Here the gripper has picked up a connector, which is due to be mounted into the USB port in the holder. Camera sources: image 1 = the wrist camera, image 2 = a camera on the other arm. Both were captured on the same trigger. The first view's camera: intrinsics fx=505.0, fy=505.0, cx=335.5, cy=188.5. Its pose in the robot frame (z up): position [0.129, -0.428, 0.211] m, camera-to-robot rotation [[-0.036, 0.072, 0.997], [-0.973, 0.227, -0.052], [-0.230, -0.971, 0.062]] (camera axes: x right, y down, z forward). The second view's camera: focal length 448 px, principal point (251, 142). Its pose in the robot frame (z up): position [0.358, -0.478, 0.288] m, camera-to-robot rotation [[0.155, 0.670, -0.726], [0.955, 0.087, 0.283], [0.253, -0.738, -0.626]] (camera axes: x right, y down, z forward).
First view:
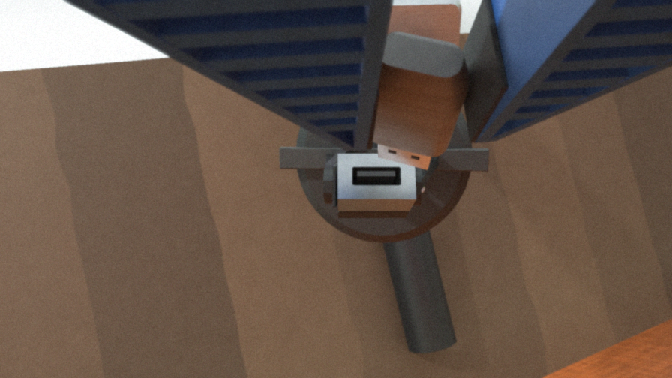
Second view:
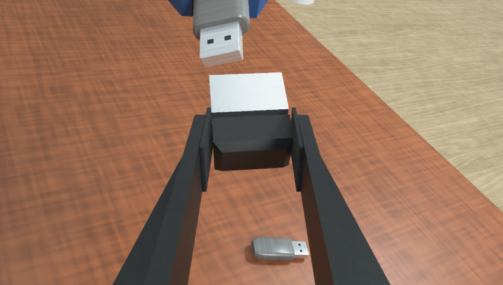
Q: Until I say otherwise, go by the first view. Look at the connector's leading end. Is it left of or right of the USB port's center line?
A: Right
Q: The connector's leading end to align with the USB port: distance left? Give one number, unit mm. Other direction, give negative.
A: 5
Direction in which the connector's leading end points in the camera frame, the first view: [0.07, 0.32, 0.95]
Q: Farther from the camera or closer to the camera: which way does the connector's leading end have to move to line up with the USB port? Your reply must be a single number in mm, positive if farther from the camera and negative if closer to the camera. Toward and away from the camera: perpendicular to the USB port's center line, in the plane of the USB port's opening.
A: -4
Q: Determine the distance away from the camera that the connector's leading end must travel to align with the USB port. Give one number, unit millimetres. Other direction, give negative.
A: -4
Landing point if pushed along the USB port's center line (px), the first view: (399, 169)
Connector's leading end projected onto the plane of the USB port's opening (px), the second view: (223, 85)
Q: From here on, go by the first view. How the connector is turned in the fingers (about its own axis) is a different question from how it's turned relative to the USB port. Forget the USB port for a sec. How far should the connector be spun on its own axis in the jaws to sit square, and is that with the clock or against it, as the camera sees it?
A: 21 degrees against the clock
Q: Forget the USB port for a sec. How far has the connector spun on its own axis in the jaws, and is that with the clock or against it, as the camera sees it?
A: 21 degrees with the clock
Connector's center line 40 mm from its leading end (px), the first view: (419, 60)
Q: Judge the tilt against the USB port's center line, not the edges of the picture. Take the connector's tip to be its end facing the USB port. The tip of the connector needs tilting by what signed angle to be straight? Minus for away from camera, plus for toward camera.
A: -2°
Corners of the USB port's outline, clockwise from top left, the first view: (352, 166), (400, 166), (401, 185), (352, 185)
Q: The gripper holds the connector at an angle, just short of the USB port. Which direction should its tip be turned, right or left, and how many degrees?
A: Left, 4 degrees
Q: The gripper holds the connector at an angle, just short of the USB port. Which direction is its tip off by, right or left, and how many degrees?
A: Right, 4 degrees
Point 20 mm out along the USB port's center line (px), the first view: (382, 148)
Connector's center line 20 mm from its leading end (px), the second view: (221, 12)
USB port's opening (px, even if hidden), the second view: (244, 89)
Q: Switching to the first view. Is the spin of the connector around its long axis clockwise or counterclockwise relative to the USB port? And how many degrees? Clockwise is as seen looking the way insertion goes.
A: Clockwise, 17°
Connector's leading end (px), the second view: (221, 59)
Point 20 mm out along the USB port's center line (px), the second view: (238, 41)
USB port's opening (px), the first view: (376, 176)
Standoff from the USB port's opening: 10 mm
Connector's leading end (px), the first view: (404, 155)
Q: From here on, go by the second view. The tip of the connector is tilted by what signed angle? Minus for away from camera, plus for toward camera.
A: -3°
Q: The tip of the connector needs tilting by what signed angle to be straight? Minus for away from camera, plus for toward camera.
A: +3°
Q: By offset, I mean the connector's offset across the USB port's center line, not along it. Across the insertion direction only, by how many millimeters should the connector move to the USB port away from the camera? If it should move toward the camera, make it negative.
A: +2 mm
